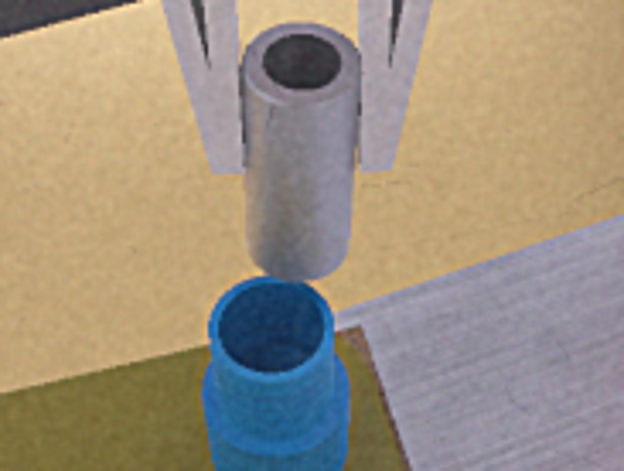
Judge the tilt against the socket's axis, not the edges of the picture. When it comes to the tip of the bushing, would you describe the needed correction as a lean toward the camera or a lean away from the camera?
Away

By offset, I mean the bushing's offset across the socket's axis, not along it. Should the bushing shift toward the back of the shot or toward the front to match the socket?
Toward the front

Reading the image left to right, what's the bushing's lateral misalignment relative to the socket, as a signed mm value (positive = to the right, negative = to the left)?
+4 mm

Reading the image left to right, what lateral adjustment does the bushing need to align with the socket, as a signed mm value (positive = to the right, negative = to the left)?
-4 mm

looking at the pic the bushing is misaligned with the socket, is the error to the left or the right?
to the right

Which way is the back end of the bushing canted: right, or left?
It's canted right.

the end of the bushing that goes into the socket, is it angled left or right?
left

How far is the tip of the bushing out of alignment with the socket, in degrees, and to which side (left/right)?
2 degrees, left
